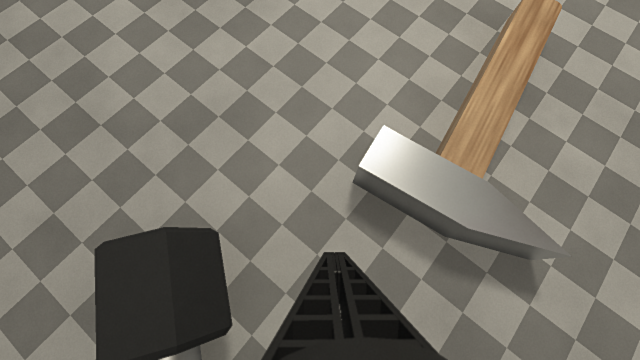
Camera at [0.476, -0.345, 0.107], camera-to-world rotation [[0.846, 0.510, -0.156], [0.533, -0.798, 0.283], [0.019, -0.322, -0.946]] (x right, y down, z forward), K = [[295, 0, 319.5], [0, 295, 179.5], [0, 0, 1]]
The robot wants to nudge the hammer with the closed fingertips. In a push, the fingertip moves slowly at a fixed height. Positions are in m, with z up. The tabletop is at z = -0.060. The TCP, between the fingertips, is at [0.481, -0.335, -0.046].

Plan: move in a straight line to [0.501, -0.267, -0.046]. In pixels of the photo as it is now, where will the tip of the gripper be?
[429, 179]

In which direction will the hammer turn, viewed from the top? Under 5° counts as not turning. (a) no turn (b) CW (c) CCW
b
